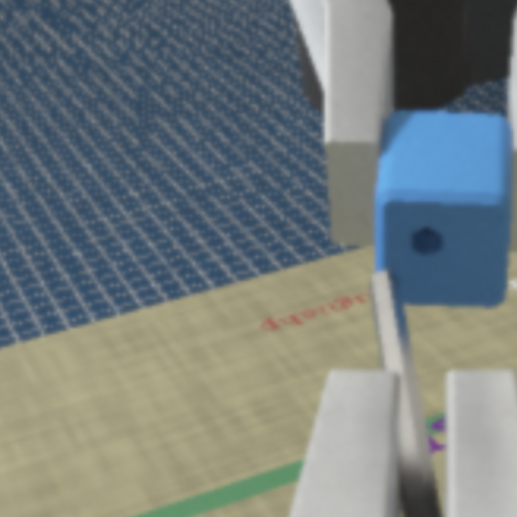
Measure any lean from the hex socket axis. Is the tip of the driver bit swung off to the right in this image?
No.
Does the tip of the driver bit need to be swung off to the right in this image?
Yes.
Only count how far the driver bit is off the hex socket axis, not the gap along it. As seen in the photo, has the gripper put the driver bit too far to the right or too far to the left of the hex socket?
It has put it too far to the left.
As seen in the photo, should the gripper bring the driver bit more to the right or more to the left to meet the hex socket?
It should bring it more to the right.
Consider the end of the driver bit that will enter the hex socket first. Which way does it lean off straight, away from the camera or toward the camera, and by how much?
Away from the camera, 4°
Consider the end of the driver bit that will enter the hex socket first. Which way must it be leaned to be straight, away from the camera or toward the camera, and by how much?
Toward the camera, 4°
